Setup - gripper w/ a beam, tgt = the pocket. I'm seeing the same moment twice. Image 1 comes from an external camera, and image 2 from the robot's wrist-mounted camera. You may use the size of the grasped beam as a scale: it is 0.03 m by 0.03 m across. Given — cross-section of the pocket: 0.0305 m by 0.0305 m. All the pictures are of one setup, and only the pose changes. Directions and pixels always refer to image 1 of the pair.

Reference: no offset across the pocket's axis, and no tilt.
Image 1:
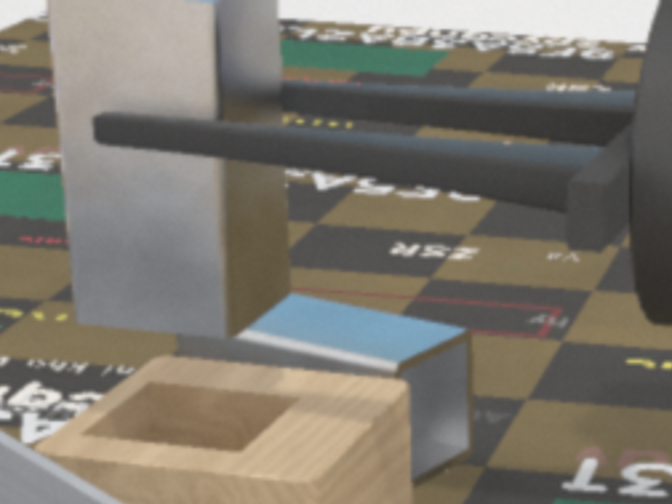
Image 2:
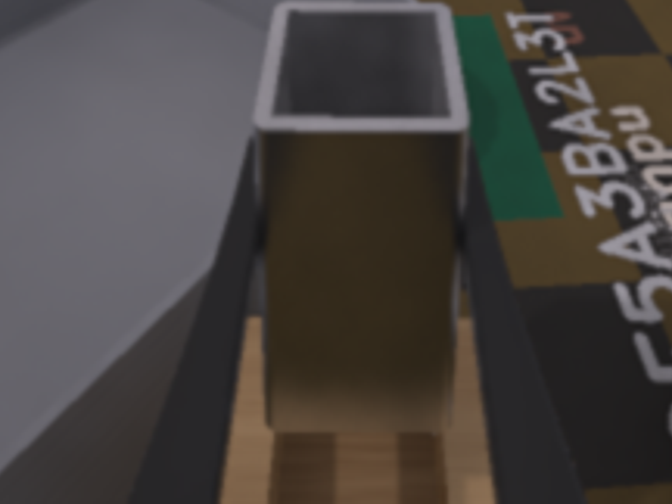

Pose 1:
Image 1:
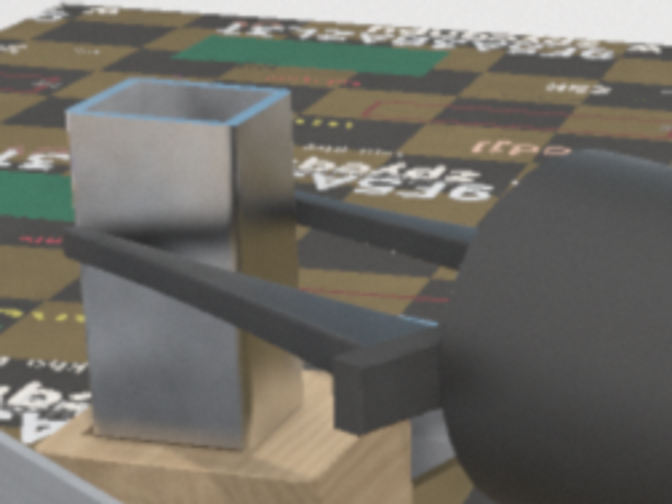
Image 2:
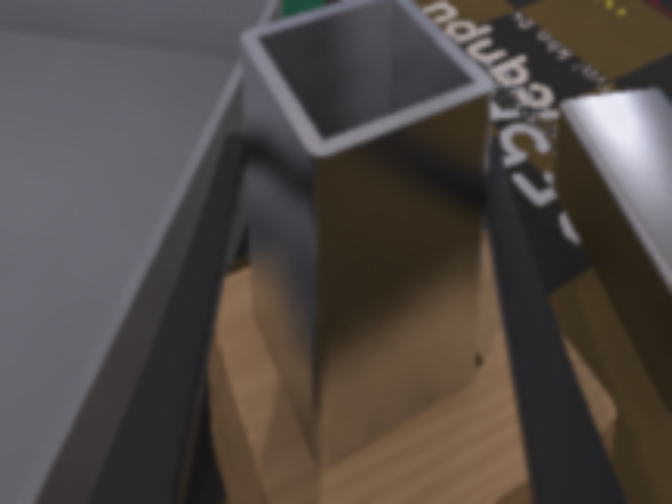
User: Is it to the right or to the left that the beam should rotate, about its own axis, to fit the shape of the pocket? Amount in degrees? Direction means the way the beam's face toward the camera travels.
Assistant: left, 2°

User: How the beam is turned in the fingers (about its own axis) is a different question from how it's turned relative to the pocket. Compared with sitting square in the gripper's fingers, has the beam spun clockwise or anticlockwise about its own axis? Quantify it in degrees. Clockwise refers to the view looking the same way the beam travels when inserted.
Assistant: anticlockwise, 28°

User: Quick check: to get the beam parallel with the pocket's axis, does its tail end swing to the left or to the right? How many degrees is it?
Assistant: 0°

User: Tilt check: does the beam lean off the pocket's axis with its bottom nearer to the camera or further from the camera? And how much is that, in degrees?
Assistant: 0°

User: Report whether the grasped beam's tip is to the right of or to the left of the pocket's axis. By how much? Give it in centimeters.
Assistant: right, 0.15 cm

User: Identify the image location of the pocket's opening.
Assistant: (193,415)
